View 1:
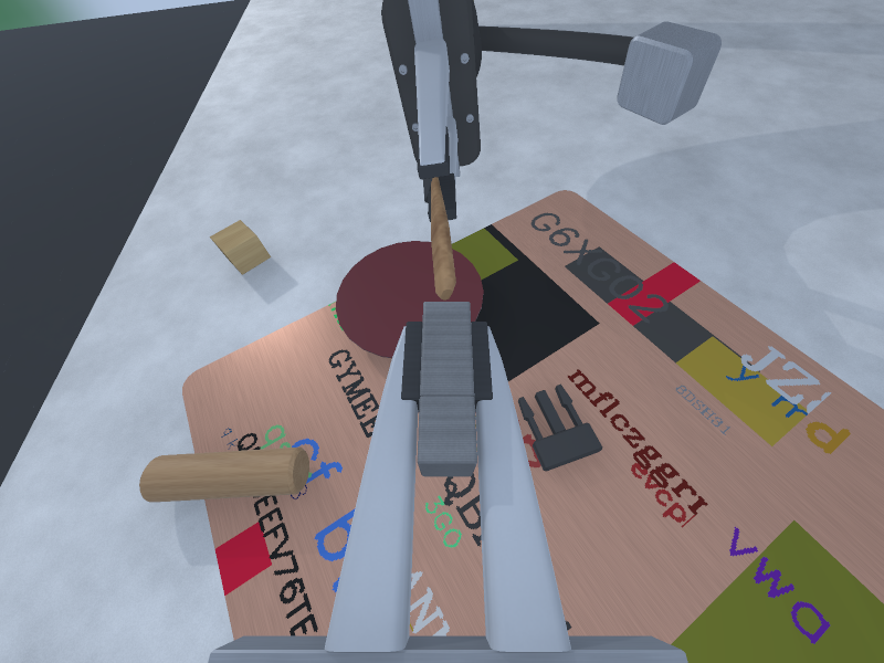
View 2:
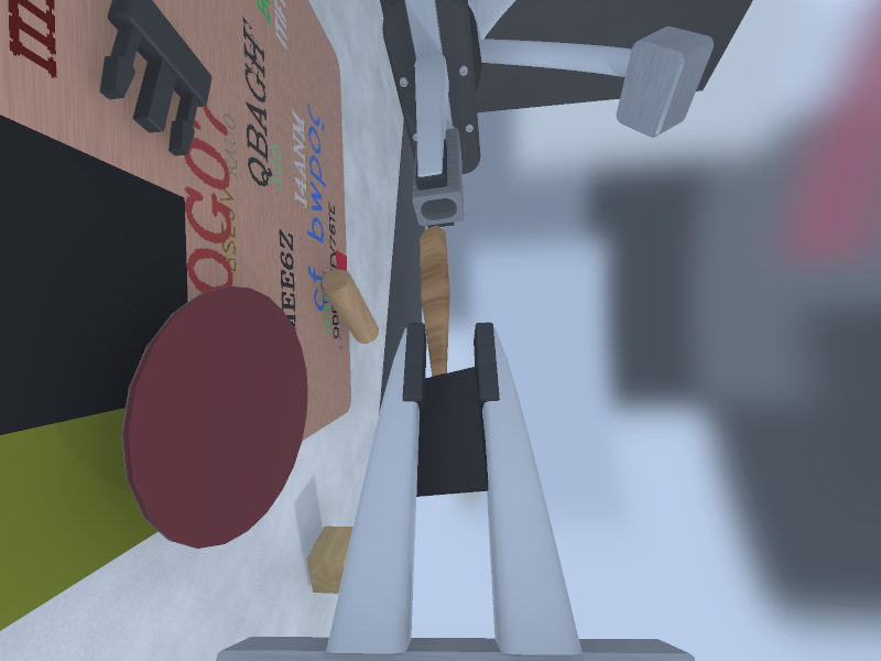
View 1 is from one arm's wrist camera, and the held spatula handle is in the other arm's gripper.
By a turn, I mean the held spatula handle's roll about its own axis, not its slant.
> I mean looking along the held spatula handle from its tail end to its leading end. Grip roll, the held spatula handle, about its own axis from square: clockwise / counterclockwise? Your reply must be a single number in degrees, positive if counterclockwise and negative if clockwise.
+27
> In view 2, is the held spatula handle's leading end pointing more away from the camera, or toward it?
Away
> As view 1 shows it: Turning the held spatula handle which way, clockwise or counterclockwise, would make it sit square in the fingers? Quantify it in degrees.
27° counterclockwise
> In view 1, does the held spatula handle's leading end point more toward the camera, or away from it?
Toward
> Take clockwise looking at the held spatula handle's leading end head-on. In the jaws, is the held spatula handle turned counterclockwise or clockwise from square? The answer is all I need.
Clockwise
